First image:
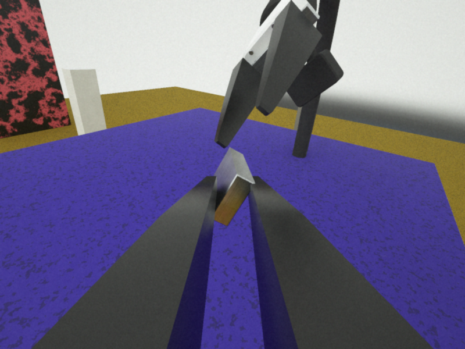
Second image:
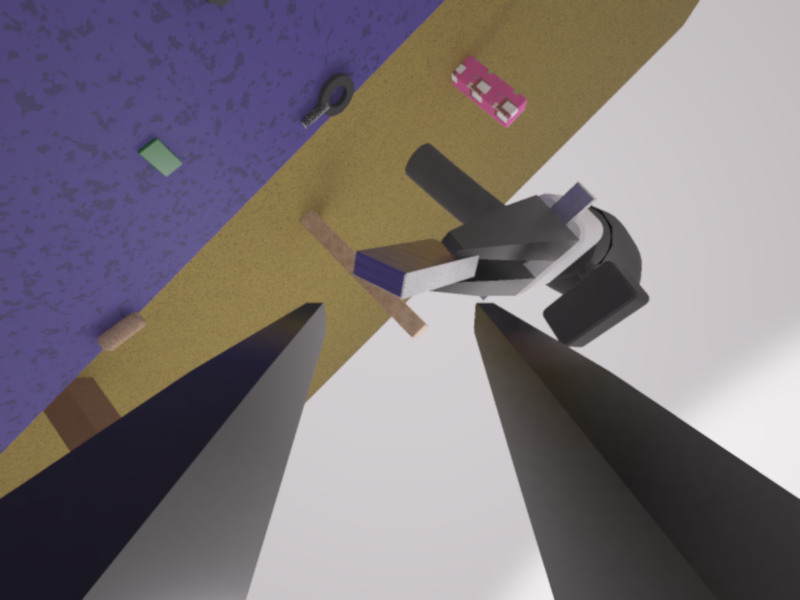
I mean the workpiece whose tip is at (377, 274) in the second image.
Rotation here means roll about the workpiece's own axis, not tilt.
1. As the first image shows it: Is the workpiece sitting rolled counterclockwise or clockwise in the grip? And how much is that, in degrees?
Clockwise, 30.0°
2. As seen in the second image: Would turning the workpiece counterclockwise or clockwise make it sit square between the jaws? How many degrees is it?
Clockwise, 30.0°
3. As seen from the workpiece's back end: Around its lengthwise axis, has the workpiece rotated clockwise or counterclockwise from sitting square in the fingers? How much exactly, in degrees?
Clockwise, 30.0°
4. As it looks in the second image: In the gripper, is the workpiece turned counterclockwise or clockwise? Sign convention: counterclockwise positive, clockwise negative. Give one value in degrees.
30.0
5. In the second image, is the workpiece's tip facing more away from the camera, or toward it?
Toward
